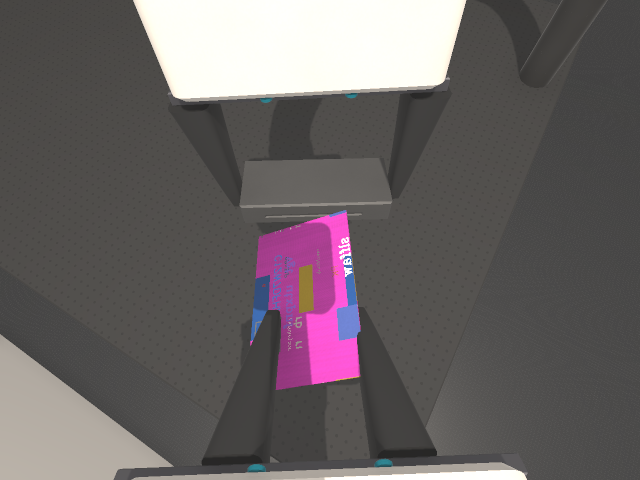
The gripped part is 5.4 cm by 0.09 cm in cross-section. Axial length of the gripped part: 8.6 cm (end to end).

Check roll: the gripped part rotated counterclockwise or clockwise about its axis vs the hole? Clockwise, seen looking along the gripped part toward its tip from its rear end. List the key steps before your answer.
Across its tip, its midline runs from [261, 236] to [343, 210]
Matched to the hole, that would run from [255, 225] to [346, 222]
So it's rolled about 23° counterclockwise
So: counterclockwise
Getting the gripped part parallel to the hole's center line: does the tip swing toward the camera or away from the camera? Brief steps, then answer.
If it were straight, the gripped part would be seen about 53° from end-on
It's seen about 51° from end-on
Its rear end leans 53 - 51 = 2° toward the camera, so its tip points away from the camera
So: toward
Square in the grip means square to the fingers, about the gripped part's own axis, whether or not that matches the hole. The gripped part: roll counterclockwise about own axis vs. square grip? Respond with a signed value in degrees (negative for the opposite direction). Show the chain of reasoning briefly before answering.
Across its tip, its midline runs from [261, 236] to [343, 210]
Square in the fingers, that would run from [255, 225] to [346, 222]
So it's rolled about 23° counterclockwise
So: +23
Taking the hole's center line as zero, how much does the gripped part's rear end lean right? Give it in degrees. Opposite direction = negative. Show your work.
Tip at [301, 223]
50 mm back along its center line: [302, 305]
If it were straight, that would be at [301, 307]
The difference has a component of 0.9 px right
At about 2.1 px/mm, that's 0.9 / 2.1 = 0.4 mm
Its rear end leans asin(0.4 / 50) = 0° that way
So: 0
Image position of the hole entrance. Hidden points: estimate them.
[313, 215]
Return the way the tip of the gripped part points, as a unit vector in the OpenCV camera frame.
[-0.04, -0.80, 0.59]
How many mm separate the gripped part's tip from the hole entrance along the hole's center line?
5.7 mm
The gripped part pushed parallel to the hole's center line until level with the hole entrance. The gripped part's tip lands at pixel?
[301, 215]
